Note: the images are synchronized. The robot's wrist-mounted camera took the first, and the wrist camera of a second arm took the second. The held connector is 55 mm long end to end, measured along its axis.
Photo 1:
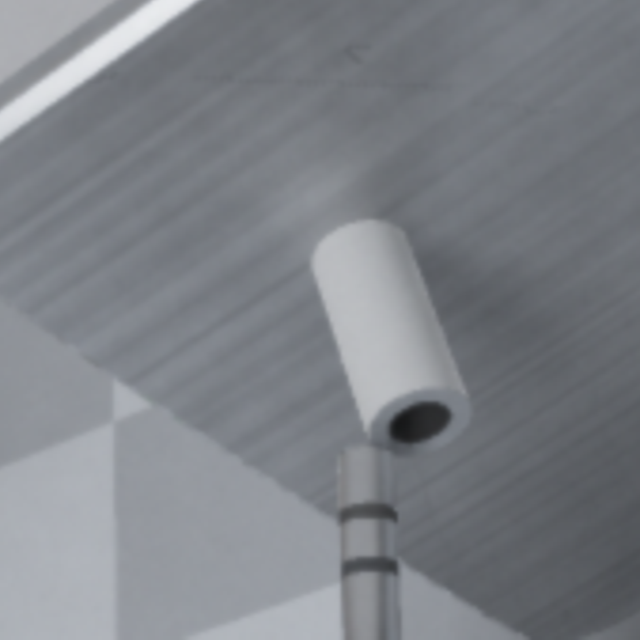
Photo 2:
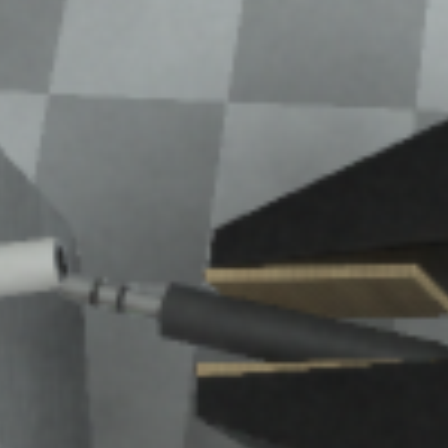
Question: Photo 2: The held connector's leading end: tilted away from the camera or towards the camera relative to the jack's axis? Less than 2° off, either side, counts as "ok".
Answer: ok
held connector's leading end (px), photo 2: (63, 284)
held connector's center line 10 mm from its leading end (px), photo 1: (370, 601)
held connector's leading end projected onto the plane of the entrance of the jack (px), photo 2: (59, 285)
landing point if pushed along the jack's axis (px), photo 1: (363, 443)
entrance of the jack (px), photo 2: (61, 262)
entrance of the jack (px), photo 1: (419, 422)
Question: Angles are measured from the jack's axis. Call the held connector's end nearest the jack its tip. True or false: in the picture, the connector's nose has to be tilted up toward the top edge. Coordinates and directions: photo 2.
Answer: False
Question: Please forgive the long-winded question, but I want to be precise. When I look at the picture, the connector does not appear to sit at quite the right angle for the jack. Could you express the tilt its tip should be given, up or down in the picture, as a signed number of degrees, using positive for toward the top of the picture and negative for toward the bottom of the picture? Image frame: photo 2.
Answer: -20°
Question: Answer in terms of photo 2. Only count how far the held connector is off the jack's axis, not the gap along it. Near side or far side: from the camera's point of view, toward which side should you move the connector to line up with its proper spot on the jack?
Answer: Far side
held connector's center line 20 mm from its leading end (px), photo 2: (212, 320)
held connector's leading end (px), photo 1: (365, 450)
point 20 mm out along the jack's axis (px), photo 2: (209, 241)
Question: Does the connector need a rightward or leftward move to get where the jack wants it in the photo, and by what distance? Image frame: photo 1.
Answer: Rightward, 4 mm
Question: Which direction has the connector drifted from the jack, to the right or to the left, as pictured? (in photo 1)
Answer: It has drifted to the left.
